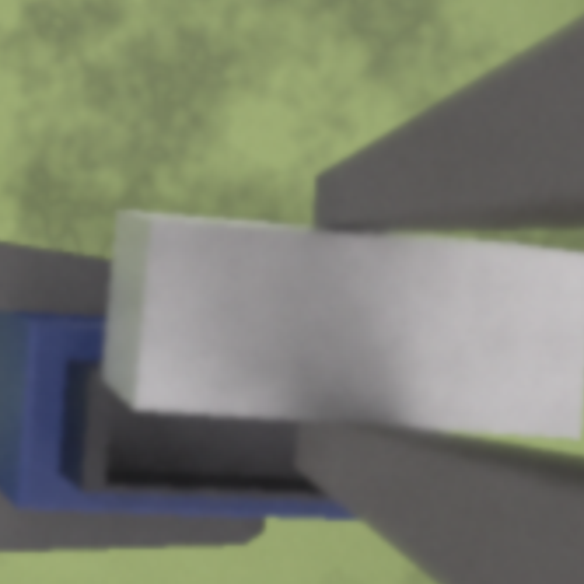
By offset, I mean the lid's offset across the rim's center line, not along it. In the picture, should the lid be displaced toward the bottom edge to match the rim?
Yes
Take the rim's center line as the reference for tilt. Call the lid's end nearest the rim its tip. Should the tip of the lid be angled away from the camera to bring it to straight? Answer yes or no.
no
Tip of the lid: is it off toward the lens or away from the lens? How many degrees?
Away from the lens, 2°
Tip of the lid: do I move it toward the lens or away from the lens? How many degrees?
Toward the lens, 2°
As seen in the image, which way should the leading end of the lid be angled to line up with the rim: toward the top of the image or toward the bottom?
bottom
